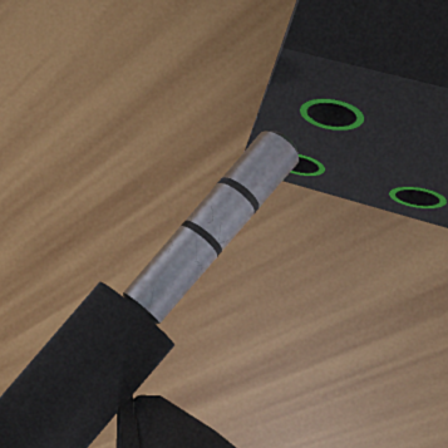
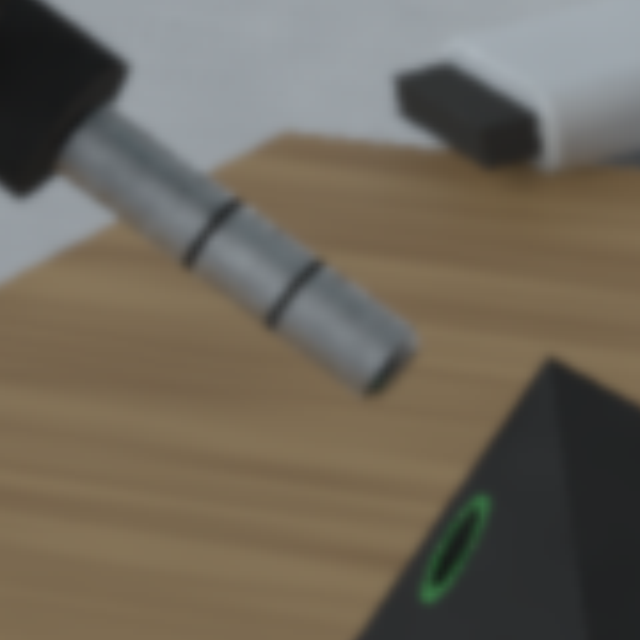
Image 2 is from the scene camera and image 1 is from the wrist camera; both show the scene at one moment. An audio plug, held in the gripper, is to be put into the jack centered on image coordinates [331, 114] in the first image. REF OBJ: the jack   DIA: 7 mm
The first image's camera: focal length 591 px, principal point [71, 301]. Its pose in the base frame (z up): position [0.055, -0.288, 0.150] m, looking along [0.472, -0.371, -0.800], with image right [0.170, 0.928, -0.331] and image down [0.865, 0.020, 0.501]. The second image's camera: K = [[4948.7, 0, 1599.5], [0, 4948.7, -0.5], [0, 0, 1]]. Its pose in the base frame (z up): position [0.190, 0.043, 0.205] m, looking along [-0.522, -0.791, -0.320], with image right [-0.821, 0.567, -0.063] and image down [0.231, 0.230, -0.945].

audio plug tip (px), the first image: [283, 143]
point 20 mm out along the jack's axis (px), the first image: [288, 242]
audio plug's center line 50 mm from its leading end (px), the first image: [37, 429]
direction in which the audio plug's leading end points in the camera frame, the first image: [0.65, -0.76, 0.03]
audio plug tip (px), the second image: [399, 372]
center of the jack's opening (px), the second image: [455, 548]
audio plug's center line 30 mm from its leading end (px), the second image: [73, 130]
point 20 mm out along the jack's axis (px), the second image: [215, 421]
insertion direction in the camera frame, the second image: [0.78, 0.50, 0.37]
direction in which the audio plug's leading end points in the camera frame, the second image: [0.80, 0.60, 0.02]
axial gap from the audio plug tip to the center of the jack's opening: 10 mm
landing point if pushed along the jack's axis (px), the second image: [511, 432]
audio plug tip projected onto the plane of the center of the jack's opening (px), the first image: [305, 77]
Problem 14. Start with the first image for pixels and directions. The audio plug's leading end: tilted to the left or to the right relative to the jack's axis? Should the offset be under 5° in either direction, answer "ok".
right
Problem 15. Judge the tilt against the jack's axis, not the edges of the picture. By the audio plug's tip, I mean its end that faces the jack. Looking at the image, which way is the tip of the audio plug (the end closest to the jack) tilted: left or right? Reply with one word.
right
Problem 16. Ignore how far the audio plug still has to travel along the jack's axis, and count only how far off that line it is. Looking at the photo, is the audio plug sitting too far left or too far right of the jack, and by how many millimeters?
Too far left, 5 mm
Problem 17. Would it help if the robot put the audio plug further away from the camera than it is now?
Yes
